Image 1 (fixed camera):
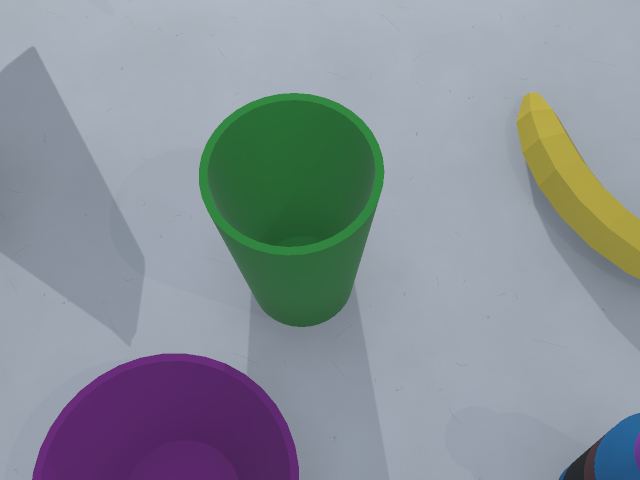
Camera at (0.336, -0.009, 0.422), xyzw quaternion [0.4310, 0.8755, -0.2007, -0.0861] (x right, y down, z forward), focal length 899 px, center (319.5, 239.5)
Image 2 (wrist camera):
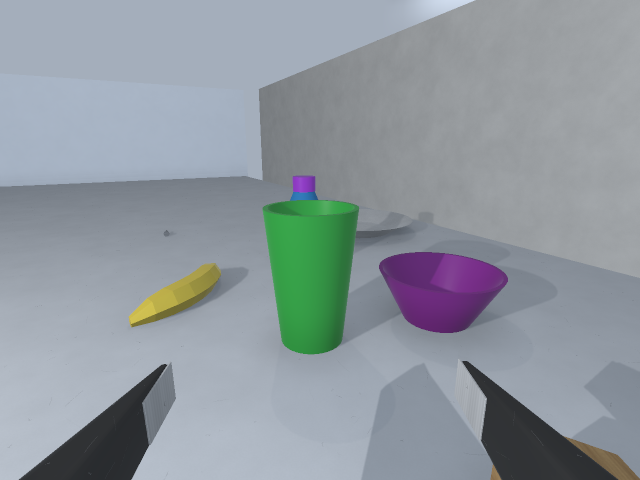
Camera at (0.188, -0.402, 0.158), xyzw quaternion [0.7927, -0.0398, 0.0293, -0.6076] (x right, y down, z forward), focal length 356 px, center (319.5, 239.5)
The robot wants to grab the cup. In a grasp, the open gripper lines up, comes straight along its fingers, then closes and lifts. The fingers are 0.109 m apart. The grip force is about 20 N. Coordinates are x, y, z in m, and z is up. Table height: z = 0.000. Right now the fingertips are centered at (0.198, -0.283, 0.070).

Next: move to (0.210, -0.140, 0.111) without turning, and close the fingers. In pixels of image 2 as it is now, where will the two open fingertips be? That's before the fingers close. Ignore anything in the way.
(241, 209) and (388, 208)

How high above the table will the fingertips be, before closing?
0.111 m

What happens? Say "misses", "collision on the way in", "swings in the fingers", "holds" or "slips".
holds
